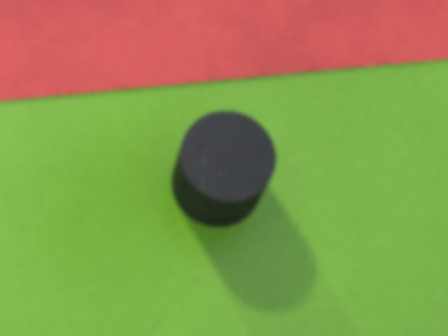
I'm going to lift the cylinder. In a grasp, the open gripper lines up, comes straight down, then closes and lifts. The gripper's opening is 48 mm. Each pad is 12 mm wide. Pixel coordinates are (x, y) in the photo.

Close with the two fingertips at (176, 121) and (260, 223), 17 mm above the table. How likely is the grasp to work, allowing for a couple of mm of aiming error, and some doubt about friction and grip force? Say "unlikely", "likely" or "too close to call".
likely
